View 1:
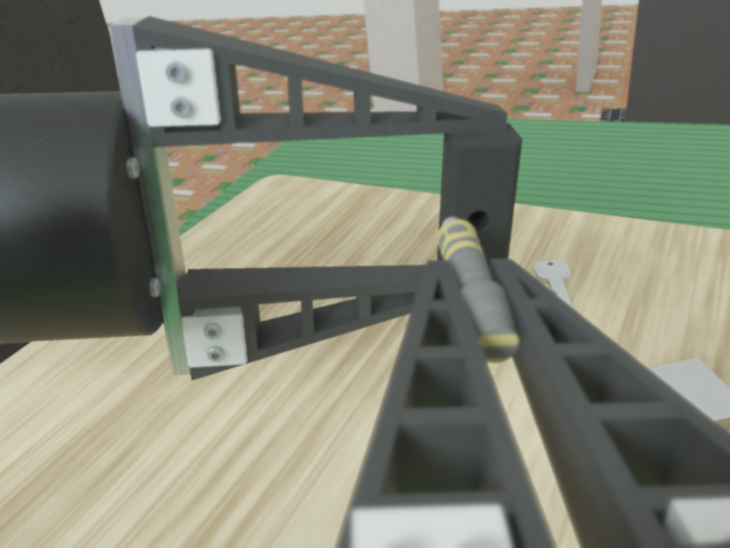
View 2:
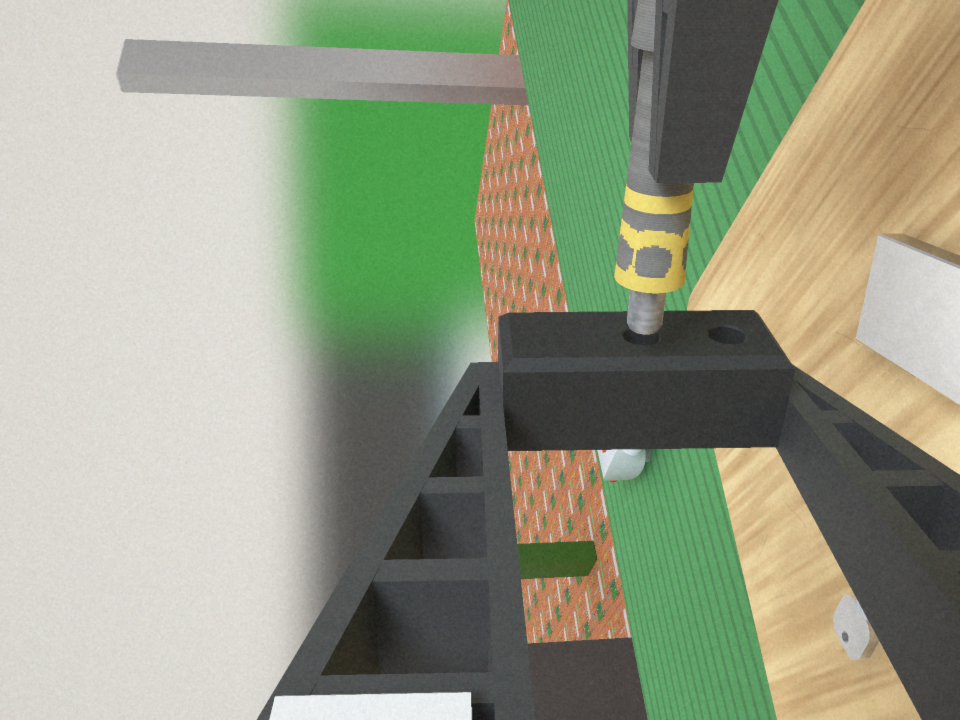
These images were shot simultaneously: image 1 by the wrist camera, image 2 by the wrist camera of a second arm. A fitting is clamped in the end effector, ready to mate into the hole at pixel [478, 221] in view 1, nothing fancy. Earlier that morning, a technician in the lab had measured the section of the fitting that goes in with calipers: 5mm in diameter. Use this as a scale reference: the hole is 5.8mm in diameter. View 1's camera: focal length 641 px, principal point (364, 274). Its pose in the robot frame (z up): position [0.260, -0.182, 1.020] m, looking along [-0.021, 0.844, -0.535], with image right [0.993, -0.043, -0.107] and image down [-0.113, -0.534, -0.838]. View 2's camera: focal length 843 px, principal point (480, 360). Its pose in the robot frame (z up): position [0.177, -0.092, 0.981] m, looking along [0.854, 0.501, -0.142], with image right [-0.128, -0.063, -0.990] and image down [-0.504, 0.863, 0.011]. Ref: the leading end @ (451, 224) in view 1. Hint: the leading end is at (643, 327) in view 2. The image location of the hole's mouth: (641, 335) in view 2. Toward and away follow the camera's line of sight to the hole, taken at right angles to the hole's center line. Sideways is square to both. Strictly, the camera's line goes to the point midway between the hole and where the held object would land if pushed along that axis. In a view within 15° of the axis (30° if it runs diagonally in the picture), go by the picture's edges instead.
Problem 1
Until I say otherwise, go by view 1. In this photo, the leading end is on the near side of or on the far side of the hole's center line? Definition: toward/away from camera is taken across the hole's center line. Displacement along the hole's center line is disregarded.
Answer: Near side
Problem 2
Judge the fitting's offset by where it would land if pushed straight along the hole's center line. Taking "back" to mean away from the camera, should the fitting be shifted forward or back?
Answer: back
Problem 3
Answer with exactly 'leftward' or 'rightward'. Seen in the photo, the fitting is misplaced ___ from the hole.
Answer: leftward
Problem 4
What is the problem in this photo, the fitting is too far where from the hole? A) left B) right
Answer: A
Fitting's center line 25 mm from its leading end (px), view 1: (469, 270)
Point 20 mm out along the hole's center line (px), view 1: (494, 255)
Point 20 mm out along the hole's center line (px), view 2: (654, 213)
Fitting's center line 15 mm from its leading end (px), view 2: (654, 229)
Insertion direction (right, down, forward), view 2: [0.00, 0.86, 0.51]
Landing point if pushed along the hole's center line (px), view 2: (640, 362)
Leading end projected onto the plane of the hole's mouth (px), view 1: (448, 215)
